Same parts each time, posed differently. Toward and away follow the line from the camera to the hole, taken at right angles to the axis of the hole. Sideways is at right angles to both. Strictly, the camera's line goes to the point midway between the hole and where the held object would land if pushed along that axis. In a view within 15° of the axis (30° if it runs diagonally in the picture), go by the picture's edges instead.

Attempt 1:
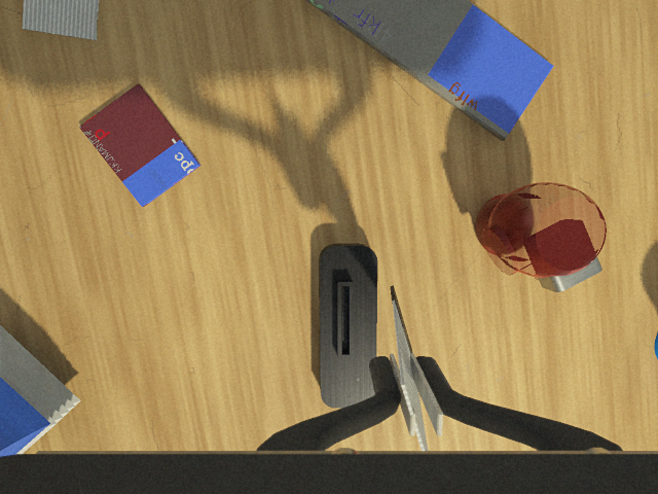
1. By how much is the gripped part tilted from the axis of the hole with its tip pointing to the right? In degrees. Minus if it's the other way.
10
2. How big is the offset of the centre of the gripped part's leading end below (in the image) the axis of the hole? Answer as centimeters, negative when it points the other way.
-0.43
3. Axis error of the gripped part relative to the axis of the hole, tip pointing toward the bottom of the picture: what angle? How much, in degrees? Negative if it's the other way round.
-11
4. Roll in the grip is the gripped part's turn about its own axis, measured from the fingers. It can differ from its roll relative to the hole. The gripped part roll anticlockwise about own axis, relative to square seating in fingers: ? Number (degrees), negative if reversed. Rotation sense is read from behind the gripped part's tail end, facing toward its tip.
18
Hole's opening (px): [345, 320]
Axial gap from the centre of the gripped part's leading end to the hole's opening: 1.26 cm

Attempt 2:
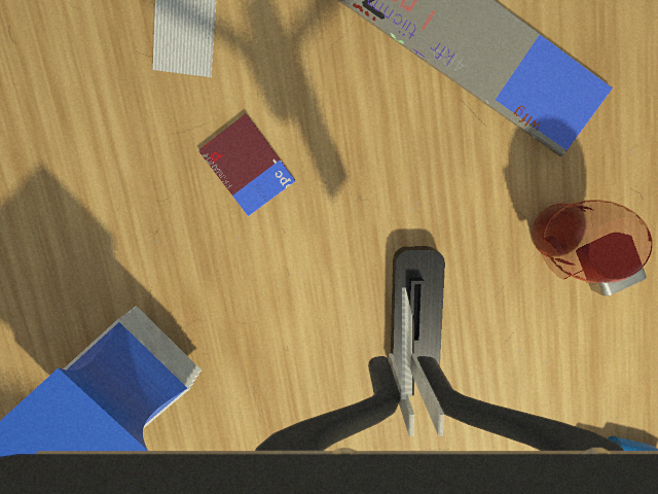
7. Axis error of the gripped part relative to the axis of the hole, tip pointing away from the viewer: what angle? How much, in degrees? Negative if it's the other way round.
33
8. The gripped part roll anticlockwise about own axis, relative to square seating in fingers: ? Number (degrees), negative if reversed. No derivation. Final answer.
-4
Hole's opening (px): [416, 312]
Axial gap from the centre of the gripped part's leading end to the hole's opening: 3.81 cm

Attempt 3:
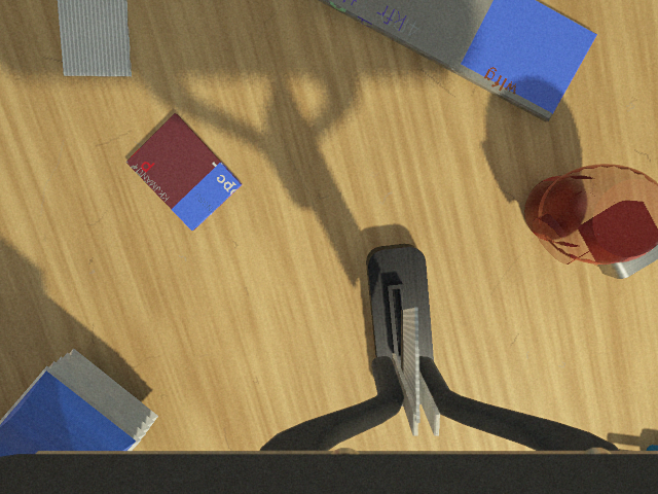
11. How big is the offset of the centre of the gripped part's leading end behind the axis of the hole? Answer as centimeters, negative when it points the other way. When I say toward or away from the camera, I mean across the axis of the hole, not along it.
0.28
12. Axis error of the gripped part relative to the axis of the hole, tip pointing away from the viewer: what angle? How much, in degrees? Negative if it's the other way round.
20
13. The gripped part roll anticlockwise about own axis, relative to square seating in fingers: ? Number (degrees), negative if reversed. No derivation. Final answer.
-1
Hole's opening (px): [399, 323]
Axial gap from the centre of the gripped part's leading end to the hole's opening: 1.16 cm

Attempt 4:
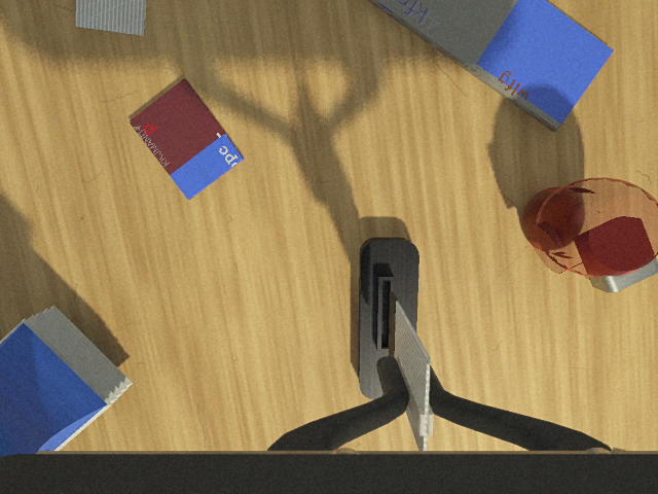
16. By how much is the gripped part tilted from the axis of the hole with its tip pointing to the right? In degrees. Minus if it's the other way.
0
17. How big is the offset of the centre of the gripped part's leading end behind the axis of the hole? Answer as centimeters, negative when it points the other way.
0.00
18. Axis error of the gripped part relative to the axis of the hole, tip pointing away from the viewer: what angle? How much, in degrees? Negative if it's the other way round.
0
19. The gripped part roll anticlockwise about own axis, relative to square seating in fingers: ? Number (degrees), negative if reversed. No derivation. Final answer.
0
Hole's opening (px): [385, 315]
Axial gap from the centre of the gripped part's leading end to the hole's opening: 1.11 cm

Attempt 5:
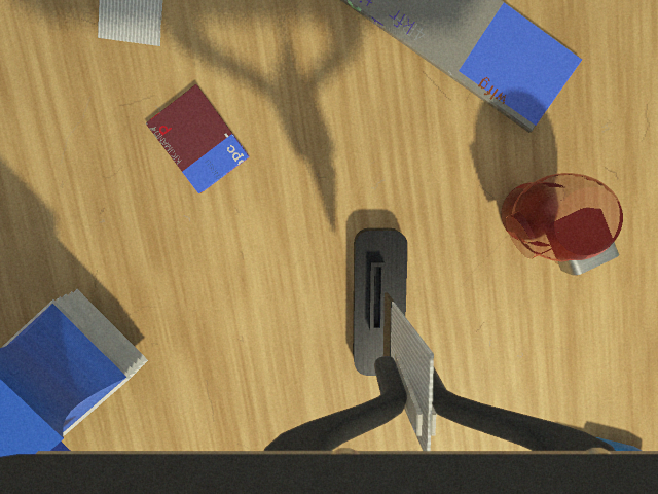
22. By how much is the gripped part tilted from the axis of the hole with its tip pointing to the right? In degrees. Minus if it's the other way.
-3
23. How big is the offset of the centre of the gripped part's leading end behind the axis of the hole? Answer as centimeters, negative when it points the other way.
0.16
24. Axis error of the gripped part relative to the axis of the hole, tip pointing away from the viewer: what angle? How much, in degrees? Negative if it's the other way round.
0
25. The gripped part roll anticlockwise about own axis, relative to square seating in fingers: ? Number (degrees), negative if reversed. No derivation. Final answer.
0
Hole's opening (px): [377, 297]
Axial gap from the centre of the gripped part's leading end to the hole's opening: 2.65 cm

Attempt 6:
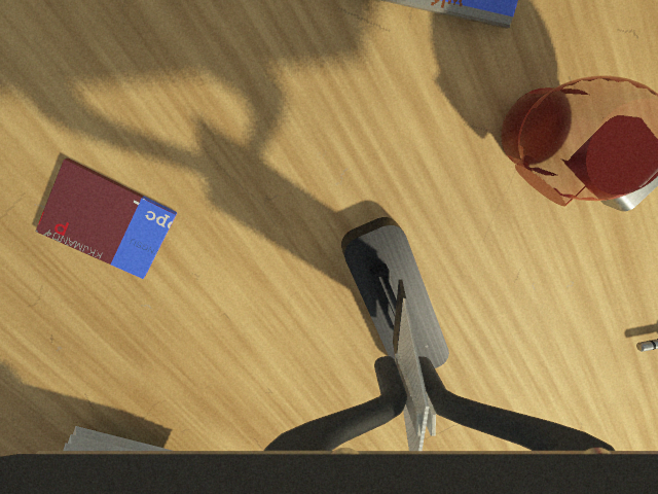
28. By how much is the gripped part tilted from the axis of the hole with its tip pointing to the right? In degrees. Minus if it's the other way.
9
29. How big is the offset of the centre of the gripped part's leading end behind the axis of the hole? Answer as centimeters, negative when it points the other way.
-0.04
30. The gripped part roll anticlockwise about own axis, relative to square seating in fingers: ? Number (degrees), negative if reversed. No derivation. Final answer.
-1
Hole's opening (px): [394, 306]
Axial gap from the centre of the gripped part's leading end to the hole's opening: 0.35 cm
